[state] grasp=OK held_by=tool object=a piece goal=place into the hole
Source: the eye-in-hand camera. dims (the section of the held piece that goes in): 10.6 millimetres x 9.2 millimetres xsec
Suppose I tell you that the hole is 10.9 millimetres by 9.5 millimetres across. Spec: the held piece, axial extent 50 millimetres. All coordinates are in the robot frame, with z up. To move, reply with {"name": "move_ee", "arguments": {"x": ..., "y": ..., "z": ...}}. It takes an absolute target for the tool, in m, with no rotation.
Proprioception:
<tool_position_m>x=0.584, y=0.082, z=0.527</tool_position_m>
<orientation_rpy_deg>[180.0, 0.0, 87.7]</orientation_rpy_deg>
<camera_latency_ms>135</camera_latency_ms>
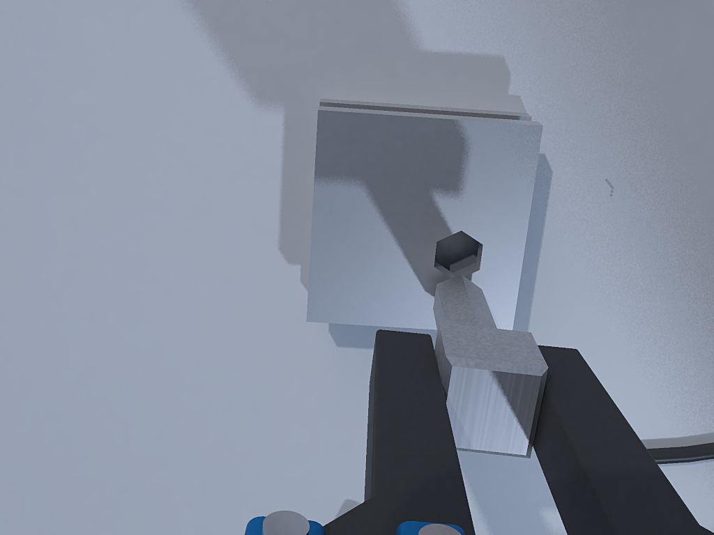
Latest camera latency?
135 ms
